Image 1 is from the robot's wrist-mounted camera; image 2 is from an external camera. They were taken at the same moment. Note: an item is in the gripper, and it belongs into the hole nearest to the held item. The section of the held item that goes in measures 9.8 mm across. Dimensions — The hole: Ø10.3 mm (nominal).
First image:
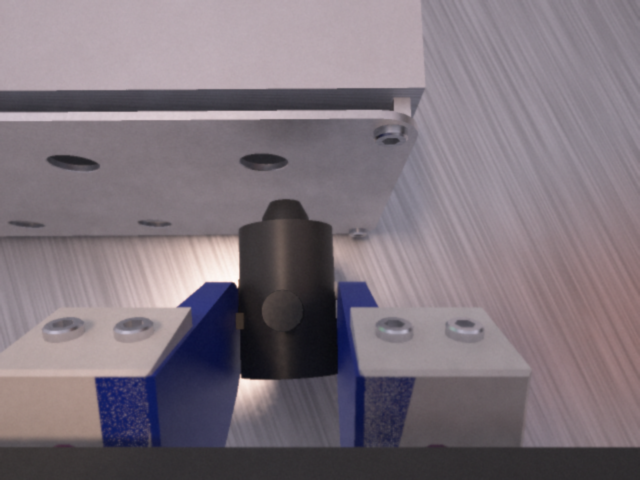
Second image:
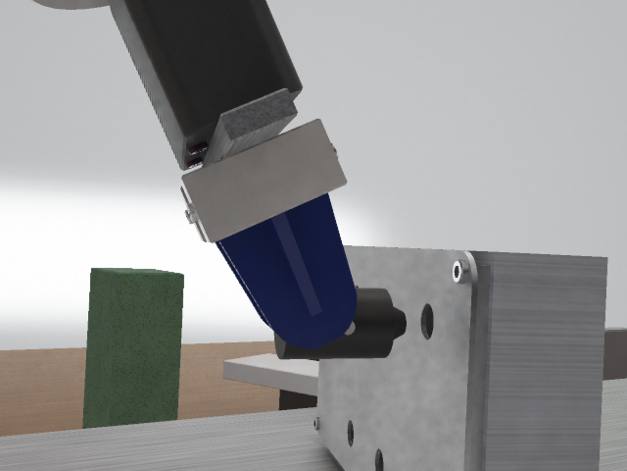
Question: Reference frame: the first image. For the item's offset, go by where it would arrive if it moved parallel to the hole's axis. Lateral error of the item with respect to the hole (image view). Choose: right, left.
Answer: Right
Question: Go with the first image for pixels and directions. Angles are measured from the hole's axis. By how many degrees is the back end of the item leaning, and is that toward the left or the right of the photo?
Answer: 2°, toward the right.
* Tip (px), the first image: [284, 203]
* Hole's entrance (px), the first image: [263, 162]
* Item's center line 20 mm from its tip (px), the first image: [287, 298]
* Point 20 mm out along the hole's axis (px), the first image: [262, 255]
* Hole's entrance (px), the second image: [427, 321]
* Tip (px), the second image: [402, 323]
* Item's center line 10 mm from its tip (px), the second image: [368, 323]
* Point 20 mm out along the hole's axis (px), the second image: [360, 319]
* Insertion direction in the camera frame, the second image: [0.98, 0.05, 0.19]
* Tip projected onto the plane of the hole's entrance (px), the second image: [432, 323]
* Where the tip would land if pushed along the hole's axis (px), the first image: [285, 162]
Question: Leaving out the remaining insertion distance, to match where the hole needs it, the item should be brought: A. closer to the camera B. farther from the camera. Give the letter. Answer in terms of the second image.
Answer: B
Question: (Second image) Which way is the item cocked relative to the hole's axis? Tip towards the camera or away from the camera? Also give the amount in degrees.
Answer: 2° away
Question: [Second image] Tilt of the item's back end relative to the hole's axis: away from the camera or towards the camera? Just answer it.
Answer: Towards
